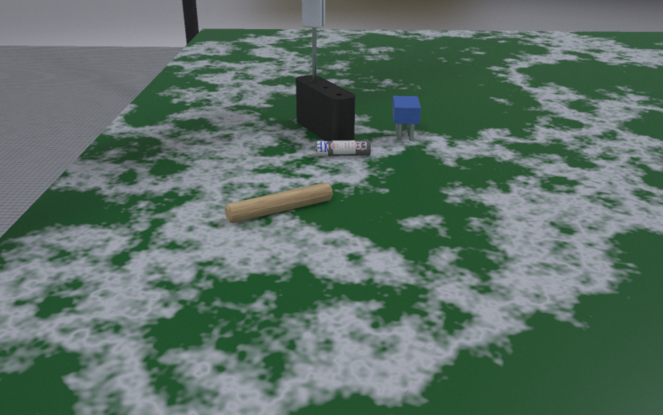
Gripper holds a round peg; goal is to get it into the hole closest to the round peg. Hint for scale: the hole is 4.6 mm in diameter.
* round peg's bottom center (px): [314, 82]
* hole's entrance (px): [312, 80]
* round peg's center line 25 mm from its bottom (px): [314, 58]
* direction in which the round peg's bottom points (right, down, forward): [-0.01, 0.89, 0.45]
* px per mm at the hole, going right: 1.0
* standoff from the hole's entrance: 0.2 mm
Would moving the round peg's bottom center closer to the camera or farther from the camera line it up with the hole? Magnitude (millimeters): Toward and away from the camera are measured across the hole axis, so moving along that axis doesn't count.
Unclear from this view: somewhere between 1.0 mm closer and 15.0 mm farther. I'd look again from closer, or from another side.
